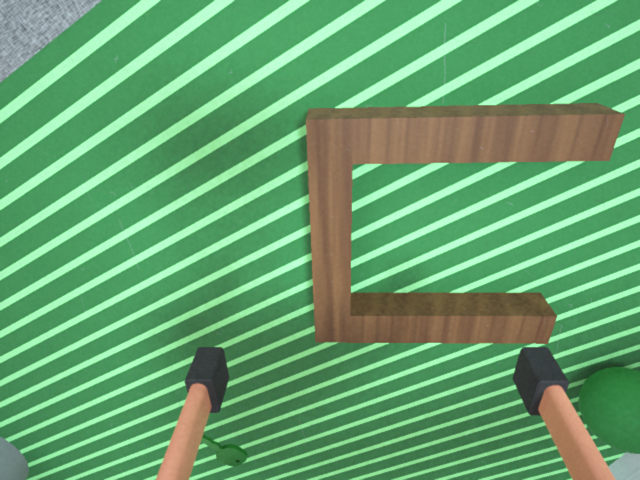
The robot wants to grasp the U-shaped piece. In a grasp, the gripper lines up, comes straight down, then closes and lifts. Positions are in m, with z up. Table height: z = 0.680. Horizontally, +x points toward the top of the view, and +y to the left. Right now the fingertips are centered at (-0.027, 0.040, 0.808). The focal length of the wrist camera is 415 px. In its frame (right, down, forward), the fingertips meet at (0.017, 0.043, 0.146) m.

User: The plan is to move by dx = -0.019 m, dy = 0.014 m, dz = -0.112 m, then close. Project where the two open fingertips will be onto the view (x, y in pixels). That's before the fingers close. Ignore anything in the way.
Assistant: (248, 246) and (414, 244)

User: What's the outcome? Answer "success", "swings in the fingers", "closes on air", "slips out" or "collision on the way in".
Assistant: success
